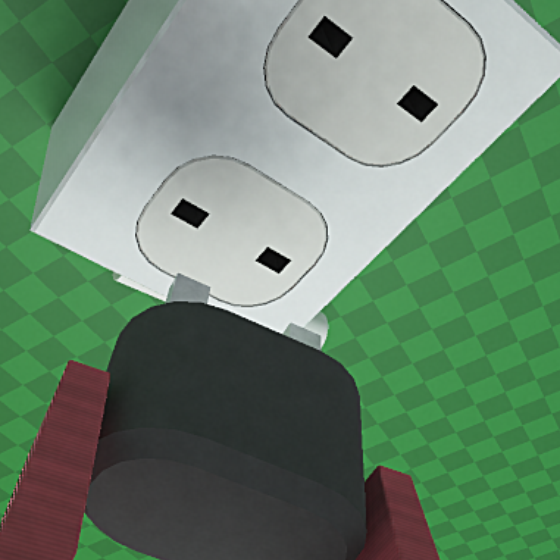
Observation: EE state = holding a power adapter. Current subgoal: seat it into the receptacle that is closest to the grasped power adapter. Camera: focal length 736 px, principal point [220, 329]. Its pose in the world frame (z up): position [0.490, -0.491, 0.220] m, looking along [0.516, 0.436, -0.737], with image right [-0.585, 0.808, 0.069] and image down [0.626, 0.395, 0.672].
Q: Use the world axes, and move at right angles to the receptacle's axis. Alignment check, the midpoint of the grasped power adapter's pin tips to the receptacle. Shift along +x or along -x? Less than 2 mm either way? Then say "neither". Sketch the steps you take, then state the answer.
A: Move right ≈ -0.6 mm, along [-0.69, 0.73, 0.00]
Move to the far side ≈ 4.8 mm, along [0.73, 0.69, 0.00]
x: -0.6 × -0.69 + 4.8 × 0.73 = 3.9 mm
Answer: +x
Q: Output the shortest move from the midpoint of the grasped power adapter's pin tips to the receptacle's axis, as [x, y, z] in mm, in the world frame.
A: [3.9, 2.9, 0.0]
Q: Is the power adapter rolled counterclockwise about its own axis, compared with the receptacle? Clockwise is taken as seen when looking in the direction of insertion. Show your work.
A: Across its leading end, its midline runs from [173, 279] to [315, 341]
Matched to the receptacle, that would run from [181, 268] to [307, 350]
So it's rolled about 11° counterclockwise
Answer: yes
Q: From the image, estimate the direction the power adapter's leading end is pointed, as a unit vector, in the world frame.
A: [-0.07, 0.17, -0.98]
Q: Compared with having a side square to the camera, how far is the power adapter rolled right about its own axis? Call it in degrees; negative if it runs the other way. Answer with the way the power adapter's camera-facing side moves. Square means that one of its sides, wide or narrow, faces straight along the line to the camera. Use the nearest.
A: 20
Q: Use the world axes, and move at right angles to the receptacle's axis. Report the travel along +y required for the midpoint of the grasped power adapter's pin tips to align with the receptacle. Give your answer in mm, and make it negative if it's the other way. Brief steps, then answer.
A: Move right ≈ -0.6 mm, along [-0.69, 0.73, 0.00]
Move to the far side ≈ 4.8 mm, along [0.73, 0.69, 0.00]
y: -0.6 × 0.73 + 4.8 × 0.69 = 2.9 mm
Answer: 2.9
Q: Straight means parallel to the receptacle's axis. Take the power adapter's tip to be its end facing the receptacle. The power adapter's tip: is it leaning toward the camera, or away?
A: away
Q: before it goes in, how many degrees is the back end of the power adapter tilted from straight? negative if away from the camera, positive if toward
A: +4°
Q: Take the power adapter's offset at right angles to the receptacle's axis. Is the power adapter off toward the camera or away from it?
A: toward
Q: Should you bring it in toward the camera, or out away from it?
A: Out away from it
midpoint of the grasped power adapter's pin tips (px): [246, 310]
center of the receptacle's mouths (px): [233, 237]
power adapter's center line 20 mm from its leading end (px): [235, 389]
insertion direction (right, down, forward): [-0.07, -0.67, 0.74]
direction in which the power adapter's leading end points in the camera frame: [0.11, -0.63, 0.77]
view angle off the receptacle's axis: 36°
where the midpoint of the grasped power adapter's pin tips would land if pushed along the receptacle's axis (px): [233, 218]
